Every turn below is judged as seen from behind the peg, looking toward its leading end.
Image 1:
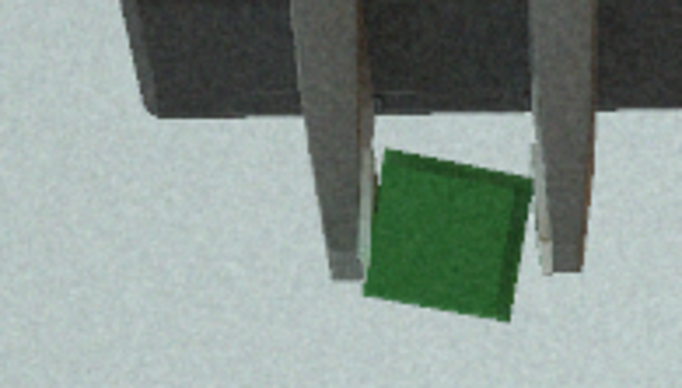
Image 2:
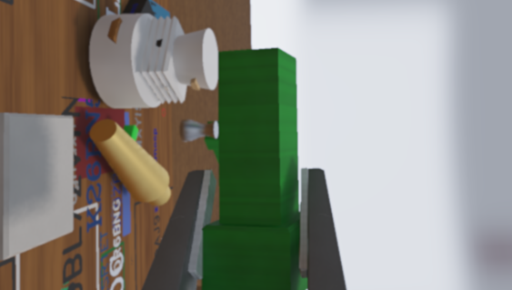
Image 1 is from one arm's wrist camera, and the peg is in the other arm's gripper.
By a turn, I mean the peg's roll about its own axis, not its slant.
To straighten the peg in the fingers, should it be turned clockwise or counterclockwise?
clockwise
